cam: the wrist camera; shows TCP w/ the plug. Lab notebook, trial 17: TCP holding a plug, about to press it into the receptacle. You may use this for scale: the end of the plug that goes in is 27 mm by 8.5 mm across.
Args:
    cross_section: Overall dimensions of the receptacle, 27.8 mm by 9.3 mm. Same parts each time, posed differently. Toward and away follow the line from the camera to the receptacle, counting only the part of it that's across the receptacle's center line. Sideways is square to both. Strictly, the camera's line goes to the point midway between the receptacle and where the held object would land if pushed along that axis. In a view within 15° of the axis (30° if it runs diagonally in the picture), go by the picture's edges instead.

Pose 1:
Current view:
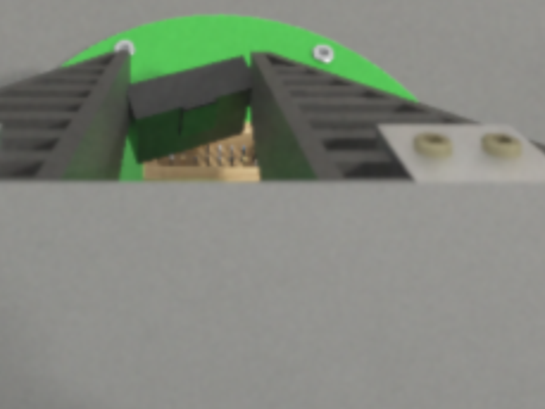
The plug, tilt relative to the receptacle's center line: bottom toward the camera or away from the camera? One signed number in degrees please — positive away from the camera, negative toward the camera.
-1

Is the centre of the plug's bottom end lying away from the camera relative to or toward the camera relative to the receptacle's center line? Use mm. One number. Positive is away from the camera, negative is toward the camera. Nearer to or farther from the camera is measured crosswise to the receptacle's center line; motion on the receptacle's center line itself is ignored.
-0.8

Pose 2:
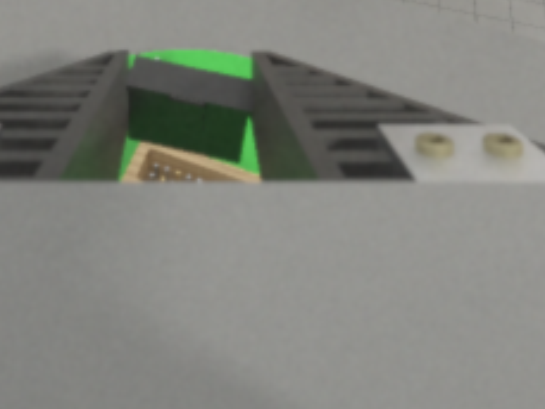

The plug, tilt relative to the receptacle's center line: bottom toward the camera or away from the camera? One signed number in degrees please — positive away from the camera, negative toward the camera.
-4

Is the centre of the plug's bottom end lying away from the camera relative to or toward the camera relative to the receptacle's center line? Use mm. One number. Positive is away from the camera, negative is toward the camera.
-1.5

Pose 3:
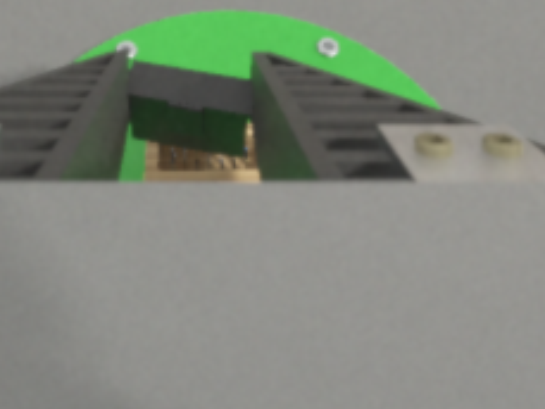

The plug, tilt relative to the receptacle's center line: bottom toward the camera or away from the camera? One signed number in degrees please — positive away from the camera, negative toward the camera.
-1

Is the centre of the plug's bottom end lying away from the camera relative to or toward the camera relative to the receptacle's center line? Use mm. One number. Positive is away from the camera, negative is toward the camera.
2.1

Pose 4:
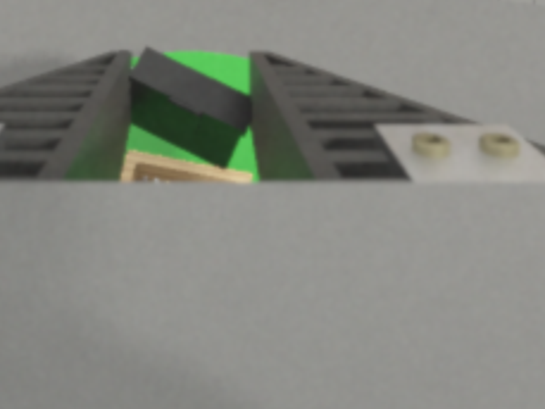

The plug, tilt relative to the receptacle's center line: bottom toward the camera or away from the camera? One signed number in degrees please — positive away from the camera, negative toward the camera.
2

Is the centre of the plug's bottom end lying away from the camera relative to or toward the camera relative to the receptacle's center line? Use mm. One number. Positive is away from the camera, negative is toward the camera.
2.1

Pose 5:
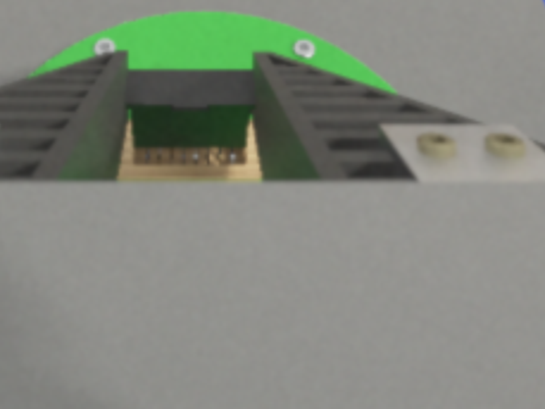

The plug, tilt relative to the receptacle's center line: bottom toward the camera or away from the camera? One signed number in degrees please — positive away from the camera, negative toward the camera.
0

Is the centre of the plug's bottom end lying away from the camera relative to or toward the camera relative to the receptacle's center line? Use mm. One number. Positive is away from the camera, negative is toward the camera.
0.0

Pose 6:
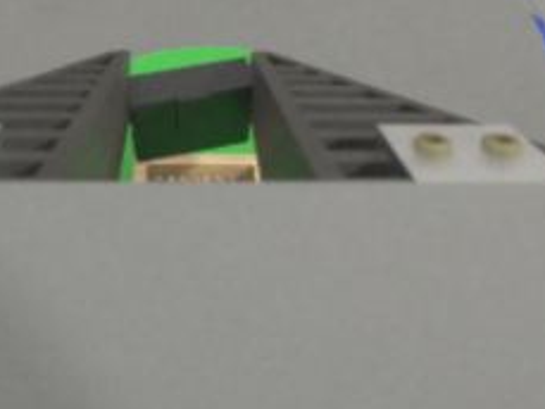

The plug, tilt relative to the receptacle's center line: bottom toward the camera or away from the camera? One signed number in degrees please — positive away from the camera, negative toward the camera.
-7

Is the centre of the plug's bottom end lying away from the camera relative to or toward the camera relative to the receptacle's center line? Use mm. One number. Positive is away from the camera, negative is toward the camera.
-0.1

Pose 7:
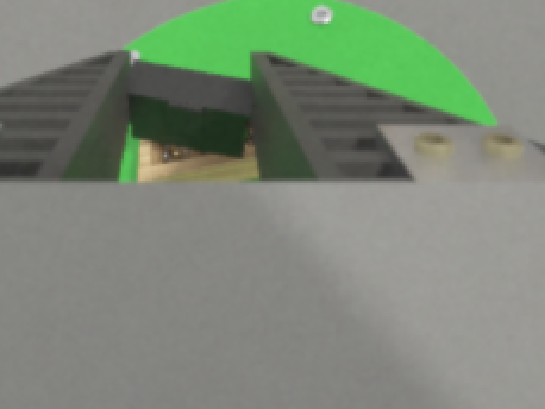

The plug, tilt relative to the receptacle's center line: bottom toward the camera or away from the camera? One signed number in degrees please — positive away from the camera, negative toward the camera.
10

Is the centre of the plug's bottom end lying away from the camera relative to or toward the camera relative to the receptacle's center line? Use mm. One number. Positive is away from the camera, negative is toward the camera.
-0.4

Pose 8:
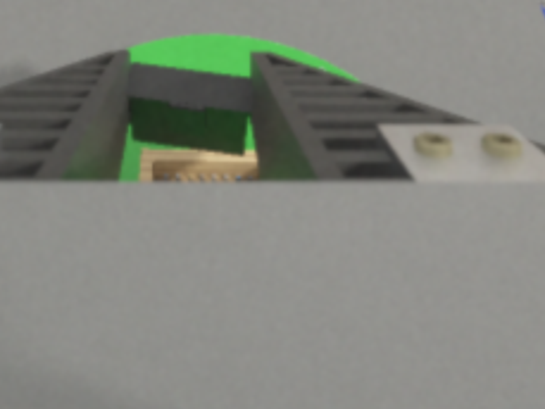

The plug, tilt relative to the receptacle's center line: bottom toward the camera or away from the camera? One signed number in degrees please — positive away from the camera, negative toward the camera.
-1

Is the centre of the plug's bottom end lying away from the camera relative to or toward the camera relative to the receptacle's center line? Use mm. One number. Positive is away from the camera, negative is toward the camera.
4.6
